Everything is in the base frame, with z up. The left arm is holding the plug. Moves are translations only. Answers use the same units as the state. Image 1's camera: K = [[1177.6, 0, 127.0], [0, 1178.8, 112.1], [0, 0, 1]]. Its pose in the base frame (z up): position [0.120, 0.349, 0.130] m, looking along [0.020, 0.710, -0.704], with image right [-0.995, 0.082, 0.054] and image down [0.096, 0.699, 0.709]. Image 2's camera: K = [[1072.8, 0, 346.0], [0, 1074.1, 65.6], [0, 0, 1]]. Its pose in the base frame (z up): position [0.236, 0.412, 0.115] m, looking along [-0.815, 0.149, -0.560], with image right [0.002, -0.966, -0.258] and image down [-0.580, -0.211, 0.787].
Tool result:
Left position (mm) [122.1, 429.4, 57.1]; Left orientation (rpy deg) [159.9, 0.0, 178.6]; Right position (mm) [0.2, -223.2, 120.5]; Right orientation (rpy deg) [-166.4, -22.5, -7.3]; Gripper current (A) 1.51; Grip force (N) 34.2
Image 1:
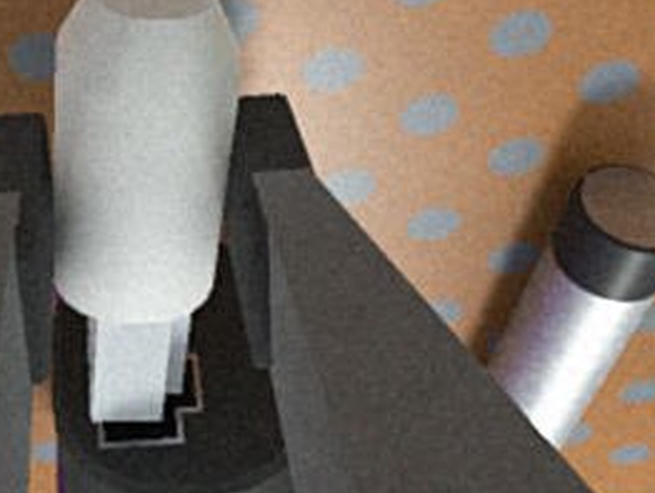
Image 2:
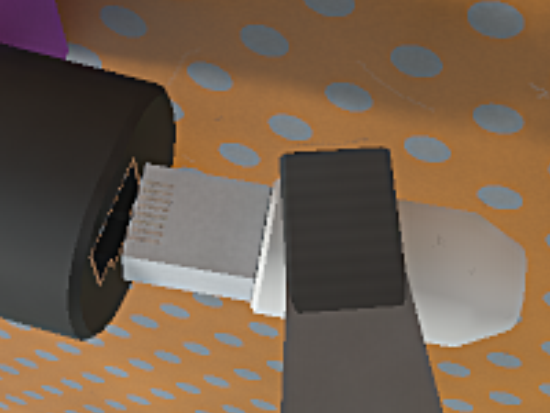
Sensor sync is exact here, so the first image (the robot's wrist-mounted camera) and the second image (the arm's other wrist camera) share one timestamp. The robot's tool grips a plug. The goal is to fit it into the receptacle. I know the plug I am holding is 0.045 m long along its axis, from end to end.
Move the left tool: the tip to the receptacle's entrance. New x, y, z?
[120.9, 431.7, 57.1]
